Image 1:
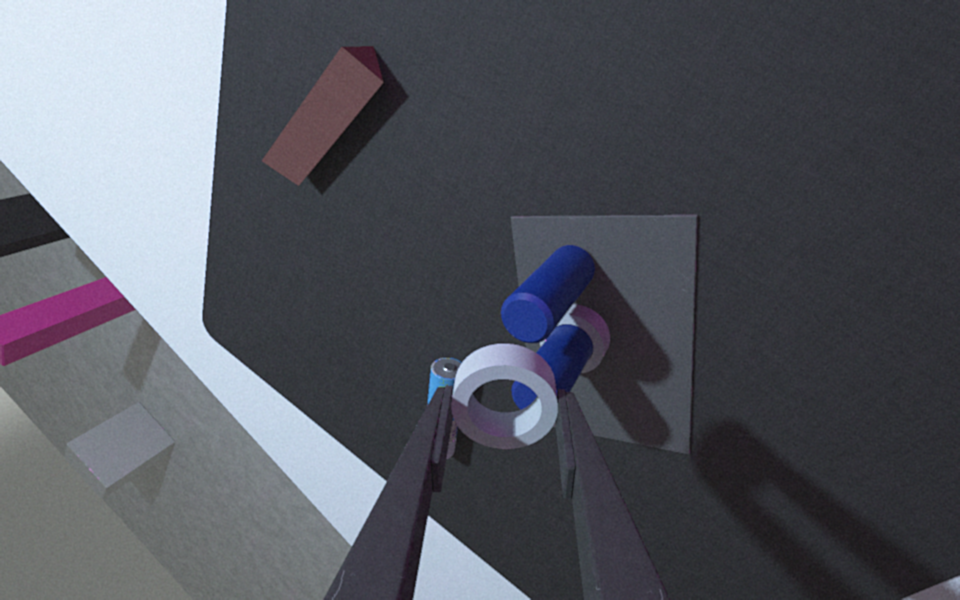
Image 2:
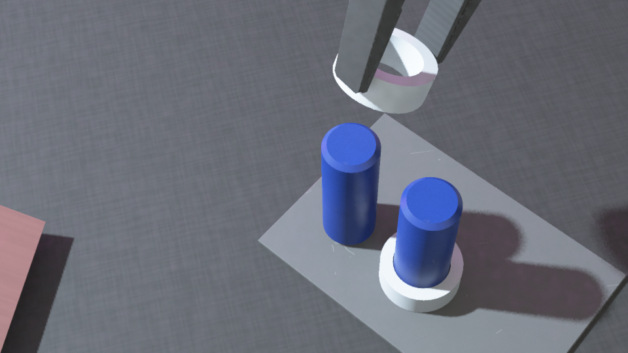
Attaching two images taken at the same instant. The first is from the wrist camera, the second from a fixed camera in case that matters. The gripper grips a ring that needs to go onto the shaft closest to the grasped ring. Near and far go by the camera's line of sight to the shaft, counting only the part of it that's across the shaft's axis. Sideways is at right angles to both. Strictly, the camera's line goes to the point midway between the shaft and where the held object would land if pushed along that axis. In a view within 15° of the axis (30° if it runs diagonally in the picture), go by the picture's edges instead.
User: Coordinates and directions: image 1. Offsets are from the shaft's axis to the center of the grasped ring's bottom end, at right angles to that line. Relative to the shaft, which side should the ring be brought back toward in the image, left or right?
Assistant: Left

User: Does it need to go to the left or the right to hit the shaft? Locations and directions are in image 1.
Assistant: left

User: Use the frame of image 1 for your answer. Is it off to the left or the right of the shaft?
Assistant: right

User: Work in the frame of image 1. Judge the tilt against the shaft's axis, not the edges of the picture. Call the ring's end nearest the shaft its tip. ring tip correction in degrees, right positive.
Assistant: 20.4
